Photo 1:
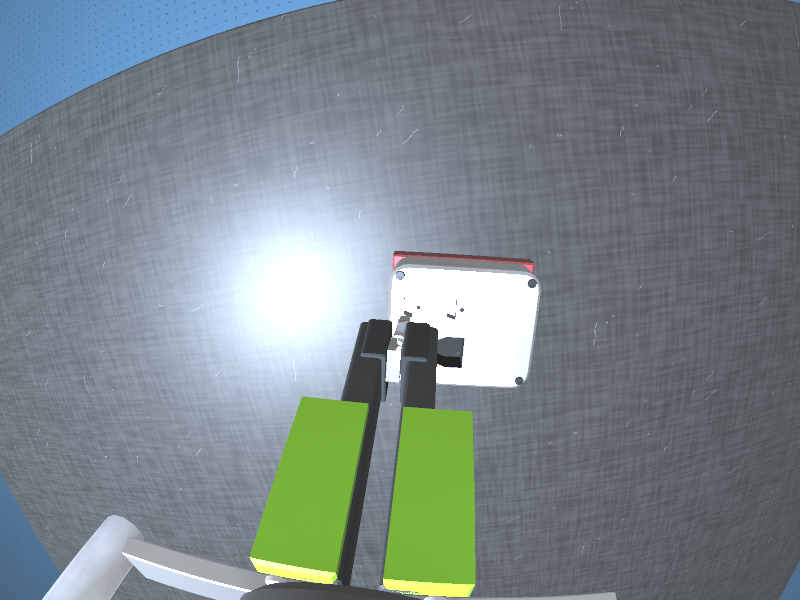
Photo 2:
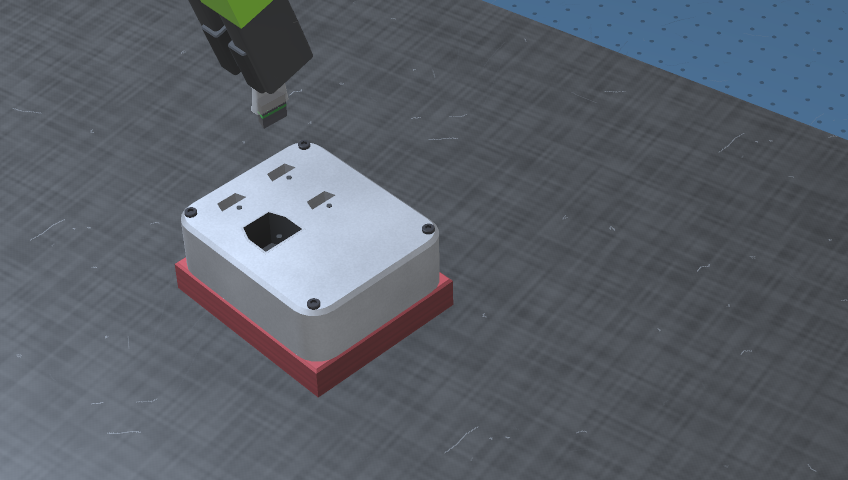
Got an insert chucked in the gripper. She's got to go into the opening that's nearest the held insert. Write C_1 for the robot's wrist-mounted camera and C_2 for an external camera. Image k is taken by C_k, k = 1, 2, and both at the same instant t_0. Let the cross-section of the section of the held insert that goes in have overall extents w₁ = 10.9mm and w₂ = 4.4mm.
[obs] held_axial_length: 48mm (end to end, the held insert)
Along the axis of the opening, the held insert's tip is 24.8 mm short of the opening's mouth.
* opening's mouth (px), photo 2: [279, 171]
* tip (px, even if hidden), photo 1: [404, 325]
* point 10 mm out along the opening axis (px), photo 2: [277, 150]
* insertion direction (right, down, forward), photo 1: [0.07, -0.27, 0.96]
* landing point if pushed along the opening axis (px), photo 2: [276, 173]
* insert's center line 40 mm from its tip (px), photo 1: [395, 358]
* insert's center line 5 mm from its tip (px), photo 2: [270, 108]
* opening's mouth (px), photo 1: [408, 306]
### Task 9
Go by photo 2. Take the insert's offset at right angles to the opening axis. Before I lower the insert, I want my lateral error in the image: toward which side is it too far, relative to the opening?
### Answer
The left.
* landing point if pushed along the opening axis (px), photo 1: [408, 309]
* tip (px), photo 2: [271, 120]
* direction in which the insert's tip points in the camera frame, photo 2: [0.03, 0.76, 0.65]
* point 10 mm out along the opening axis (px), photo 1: [407, 312]
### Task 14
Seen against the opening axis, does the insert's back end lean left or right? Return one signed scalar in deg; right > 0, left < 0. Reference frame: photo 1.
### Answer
-1
